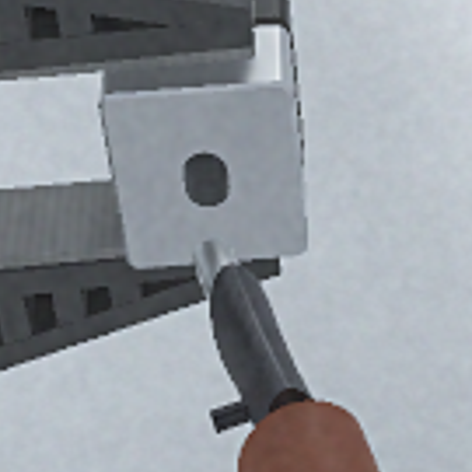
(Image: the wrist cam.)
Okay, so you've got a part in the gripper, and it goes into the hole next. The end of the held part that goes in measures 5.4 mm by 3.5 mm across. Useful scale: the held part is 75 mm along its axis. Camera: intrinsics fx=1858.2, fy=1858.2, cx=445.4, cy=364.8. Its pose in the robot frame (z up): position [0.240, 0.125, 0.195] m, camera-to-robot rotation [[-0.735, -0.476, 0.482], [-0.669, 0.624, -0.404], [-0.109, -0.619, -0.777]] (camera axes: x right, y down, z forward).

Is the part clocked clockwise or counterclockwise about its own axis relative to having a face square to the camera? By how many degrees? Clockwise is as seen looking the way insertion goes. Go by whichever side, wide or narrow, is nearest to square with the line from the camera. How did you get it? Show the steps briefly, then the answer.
Across its leading end, its midline runs from [197, 264] to [229, 254]
Square to the camera, that would run from [197, 266] to [228, 252]
So it's rolled about 7° clockwise
Final answer: clockwise, 7°

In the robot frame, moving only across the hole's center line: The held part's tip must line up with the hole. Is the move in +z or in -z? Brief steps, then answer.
Move right ≈ -0.8 mm, along [-0.68, -0.70, -0.22]
Move away from the camera ≈ 4.1 mm, along [0.00, 0.31, -0.95]
z: -0.8 × -0.22 + 4.1 × -0.95 = -3.7 mm
Final answer: -z

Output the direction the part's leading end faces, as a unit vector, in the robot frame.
[0.89, -0.44, -0.11]

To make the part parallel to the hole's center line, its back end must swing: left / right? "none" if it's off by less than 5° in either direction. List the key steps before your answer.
Leading end at [213, 259]
20 mm back along its center line: [279, 406]
If it were straight, that would be at [209, 405]
The difference has a component of 69.9 px right
At about 12.68 px/mm, that's 69.9 / 12.68 = 5.5 mm
Its back end leans asin(5.5 / 20) = 16° that way, so its leading end points left
Final answer: left

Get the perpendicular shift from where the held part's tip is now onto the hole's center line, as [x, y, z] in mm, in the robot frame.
[0.5, 1.8, -3.7]

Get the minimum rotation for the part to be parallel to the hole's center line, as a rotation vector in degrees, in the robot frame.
[1, 6, -15]

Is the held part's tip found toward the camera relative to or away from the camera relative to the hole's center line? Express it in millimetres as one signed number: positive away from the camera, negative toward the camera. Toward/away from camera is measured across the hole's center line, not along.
-4.1

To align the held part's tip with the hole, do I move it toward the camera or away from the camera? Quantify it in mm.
away, 4.1 mm
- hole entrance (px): [206, 180]
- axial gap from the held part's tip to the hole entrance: 19.2 mm
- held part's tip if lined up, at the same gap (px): [202, 297]
